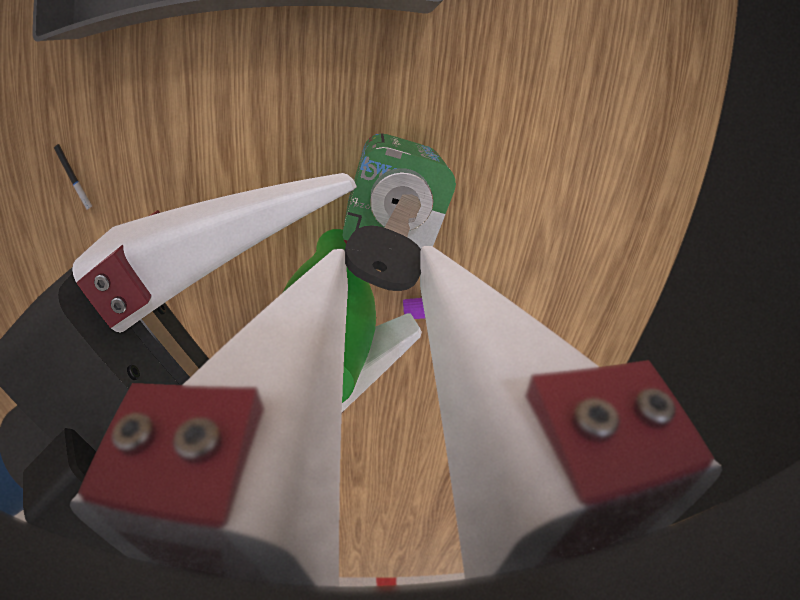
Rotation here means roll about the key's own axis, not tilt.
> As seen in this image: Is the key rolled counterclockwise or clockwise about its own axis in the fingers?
clockwise
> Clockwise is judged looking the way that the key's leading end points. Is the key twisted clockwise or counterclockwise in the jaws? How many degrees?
clockwise, 19 deg
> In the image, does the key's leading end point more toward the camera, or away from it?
away
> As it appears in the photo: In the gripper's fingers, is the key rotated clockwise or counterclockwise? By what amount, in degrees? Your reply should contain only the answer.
clockwise, 19 deg
